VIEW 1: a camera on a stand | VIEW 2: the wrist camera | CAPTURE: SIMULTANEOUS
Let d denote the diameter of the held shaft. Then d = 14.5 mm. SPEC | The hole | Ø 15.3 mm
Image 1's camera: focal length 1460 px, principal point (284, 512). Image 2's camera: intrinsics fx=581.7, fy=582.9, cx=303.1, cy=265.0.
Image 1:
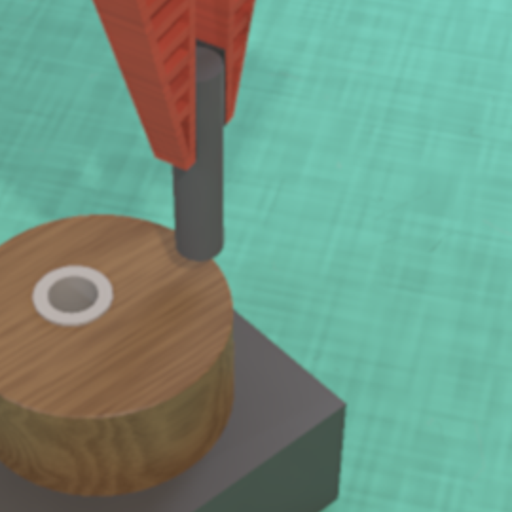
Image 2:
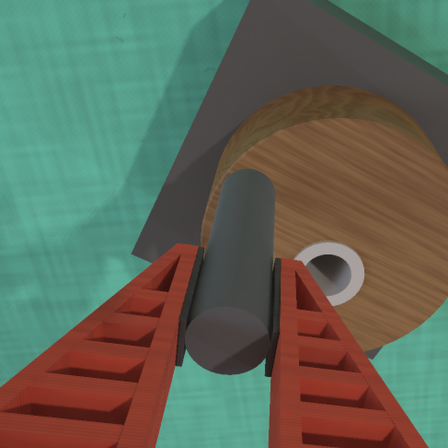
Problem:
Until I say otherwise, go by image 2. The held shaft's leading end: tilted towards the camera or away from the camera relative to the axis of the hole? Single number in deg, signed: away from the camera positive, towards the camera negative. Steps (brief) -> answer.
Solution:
If it were straight, the held shaft would be seen about 24° from end-on
It's seen about 23° from end-on
Its tail end leans 24 - 23 = 1° towards the camera, so its leading end points away from the camera
Answer: 1

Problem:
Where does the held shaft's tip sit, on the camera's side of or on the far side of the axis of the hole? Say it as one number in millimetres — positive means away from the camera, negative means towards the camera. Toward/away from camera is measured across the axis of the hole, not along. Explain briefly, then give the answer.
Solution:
Image 2: leading end at (248, 194), hole at (327, 275)
Image 1: leading end at (199, 243), hole at (72, 294)
Let g be the gap along the axis, d the offset away from image 2's camera, and s the offset to the right in image 2
s ≈ -22.2 mm
In image 2 it looks -23.9 mm out along the axis: 0.52 g + 0.85 d + 0.1 s = -23.9
In image 1 it looks 39.0 mm across the axis (right is positive): -0.88 d - 0.48 s = 39.0
Solving: g = 11.0 mm, d = -32.2 mm
Answer: -32.2
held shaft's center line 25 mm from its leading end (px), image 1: (198, 179)
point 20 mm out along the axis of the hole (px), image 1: (66, 245)
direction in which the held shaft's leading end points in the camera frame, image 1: [-0.03, 0.58, 0.82]
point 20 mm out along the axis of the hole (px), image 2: (331, 312)
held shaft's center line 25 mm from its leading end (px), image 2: (242, 237)
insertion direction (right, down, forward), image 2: [-0.03, -0.51, 0.86]
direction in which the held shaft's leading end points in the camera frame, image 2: [-0.03, -0.50, 0.87]
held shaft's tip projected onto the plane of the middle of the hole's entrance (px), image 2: (250, 179)
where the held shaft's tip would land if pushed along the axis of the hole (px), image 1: (200, 269)

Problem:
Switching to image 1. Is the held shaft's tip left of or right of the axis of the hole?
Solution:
right

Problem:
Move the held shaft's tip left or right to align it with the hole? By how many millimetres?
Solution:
38.6 mm left
